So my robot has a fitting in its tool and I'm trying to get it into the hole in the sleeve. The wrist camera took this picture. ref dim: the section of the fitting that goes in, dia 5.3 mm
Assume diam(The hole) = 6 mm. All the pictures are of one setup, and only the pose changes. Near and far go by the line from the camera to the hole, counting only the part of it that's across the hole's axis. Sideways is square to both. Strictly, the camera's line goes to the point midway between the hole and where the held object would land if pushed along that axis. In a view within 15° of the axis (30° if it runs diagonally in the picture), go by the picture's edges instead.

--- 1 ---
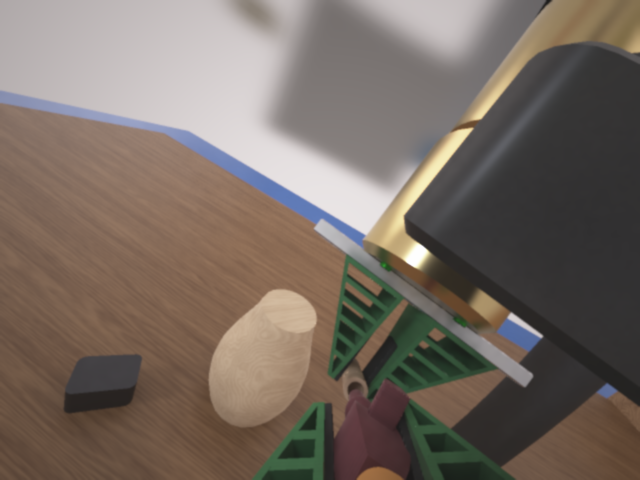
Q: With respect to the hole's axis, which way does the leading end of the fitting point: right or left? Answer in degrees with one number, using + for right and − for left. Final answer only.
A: 0
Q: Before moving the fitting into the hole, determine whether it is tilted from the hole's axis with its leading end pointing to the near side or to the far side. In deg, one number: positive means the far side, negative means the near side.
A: 0
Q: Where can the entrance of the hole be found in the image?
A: (355, 390)
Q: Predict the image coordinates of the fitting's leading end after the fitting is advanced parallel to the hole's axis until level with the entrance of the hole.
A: (354, 391)

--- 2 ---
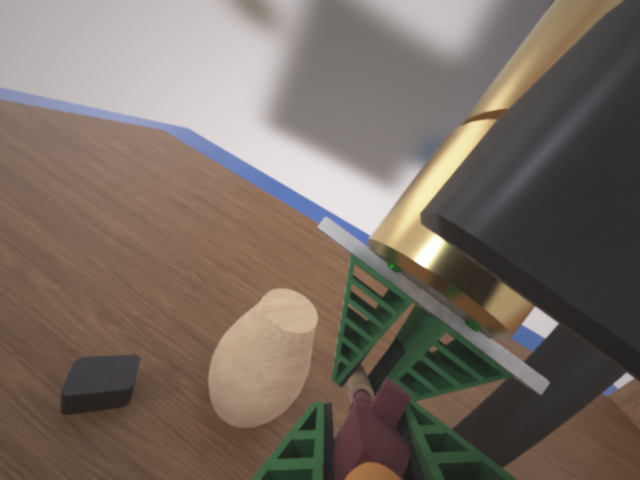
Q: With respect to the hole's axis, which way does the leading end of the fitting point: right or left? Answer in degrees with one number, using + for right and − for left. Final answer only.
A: +4
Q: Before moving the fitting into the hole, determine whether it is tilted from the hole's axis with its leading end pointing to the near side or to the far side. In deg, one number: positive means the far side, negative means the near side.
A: +3
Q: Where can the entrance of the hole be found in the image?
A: (362, 398)
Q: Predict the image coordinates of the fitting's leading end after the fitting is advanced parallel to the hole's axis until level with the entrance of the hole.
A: (361, 398)

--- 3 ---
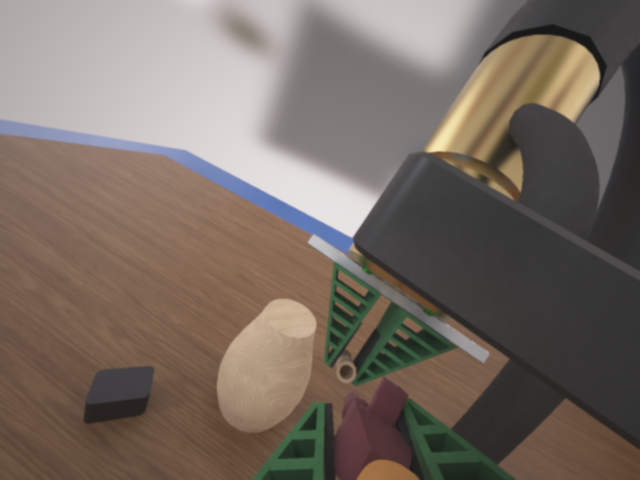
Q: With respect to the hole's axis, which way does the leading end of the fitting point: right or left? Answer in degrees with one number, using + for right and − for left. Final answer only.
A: -3
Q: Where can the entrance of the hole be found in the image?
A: (346, 372)
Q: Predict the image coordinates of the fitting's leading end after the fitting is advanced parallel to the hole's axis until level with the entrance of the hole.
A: (347, 376)

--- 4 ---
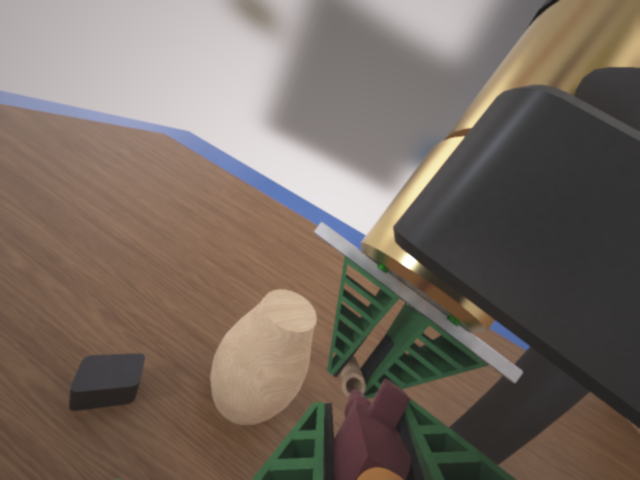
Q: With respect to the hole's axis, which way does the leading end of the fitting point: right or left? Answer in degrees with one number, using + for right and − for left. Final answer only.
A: 0
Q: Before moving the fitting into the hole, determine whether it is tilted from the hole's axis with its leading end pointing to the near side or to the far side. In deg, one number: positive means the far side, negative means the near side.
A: 0
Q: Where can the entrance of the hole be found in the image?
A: (353, 386)
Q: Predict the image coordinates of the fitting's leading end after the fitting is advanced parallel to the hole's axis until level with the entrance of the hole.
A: (353, 386)

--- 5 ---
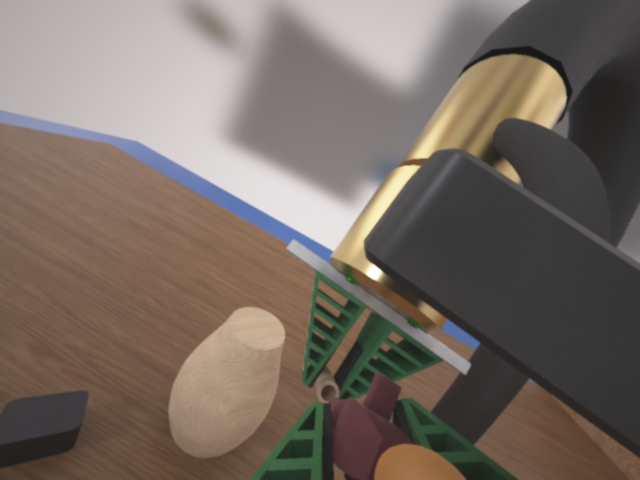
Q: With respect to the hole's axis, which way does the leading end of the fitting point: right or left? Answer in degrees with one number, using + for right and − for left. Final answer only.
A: -9
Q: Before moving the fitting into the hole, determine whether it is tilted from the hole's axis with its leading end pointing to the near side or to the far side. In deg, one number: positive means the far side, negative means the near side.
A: 0
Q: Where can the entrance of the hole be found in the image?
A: (328, 393)
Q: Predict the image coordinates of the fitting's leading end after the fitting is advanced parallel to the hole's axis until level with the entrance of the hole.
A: (327, 388)

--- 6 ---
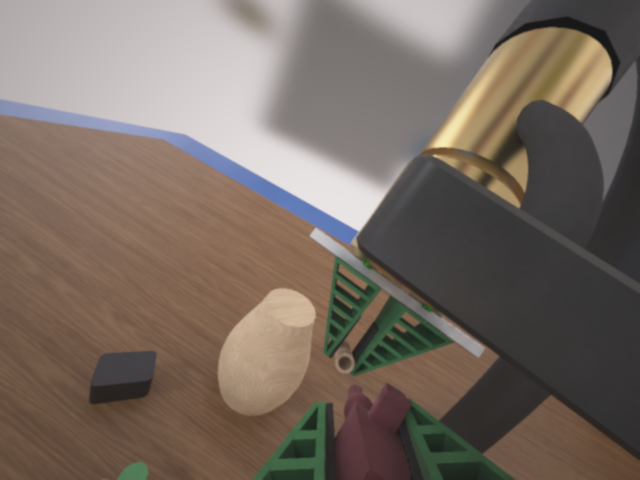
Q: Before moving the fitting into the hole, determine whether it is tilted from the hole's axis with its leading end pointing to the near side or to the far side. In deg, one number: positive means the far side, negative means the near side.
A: -6
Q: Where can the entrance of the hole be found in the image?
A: (344, 363)
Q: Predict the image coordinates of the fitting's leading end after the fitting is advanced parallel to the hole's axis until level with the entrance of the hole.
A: (349, 365)

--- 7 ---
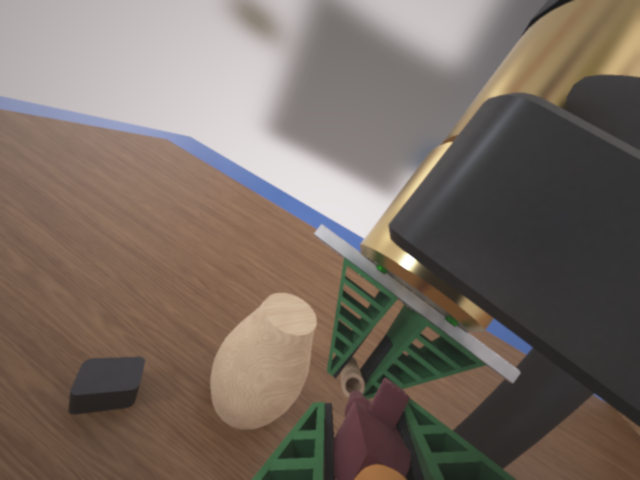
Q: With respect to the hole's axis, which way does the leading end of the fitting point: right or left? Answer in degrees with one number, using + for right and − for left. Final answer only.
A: 0
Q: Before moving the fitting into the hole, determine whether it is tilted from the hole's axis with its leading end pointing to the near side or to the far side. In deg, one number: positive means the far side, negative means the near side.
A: 0
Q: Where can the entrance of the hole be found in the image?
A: (353, 386)
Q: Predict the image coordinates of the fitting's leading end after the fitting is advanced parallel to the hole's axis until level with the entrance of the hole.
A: (353, 386)

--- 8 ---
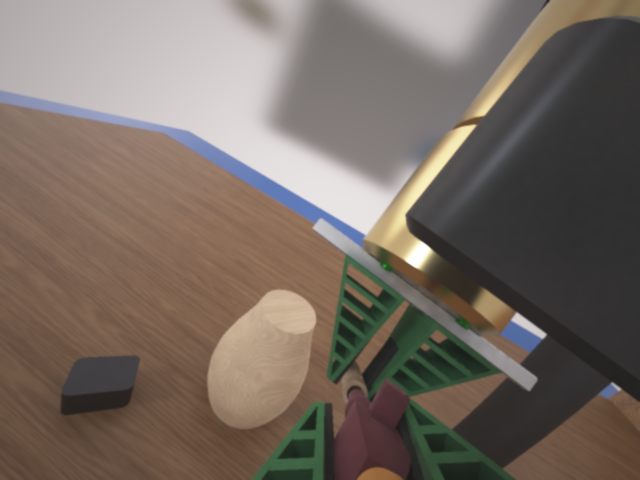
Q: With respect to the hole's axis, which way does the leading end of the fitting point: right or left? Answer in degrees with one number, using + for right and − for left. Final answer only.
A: 0
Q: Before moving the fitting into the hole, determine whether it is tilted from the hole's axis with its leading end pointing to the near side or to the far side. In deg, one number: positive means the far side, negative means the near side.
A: 0
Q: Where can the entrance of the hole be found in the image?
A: (355, 394)
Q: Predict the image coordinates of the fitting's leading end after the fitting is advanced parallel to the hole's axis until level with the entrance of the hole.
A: (355, 394)
